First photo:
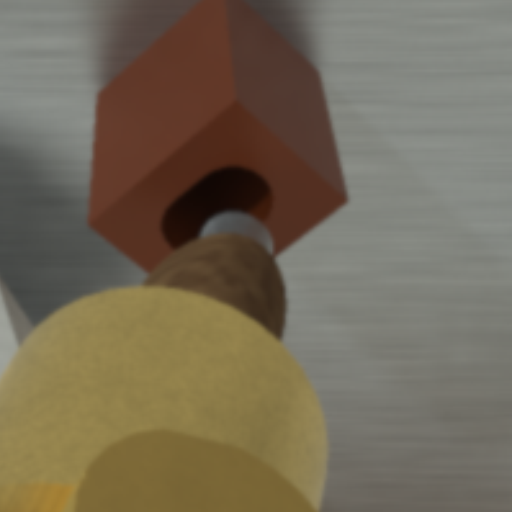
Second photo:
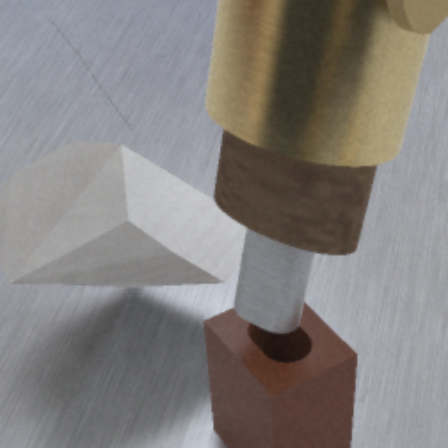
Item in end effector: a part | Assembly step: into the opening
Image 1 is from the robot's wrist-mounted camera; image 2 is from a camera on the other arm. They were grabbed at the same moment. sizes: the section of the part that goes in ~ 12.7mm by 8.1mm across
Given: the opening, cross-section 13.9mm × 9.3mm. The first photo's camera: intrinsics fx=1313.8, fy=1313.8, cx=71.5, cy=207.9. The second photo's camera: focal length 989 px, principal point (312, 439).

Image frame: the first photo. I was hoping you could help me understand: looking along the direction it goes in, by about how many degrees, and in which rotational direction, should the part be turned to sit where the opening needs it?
23° clockwise

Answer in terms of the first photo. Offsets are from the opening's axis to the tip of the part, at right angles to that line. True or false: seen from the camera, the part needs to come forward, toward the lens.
True

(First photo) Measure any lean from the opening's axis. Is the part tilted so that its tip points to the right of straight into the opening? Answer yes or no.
yes

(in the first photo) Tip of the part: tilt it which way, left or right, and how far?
12° to the left

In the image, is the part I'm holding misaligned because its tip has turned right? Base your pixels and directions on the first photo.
Yes

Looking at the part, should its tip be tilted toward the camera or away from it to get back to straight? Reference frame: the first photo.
toward

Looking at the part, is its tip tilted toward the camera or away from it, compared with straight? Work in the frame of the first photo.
away

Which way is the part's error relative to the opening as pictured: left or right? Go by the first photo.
Right

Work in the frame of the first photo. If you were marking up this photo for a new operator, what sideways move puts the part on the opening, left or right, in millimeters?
Left, 0.9 mm

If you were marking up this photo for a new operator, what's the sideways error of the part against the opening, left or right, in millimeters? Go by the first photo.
Right, 0.9 mm
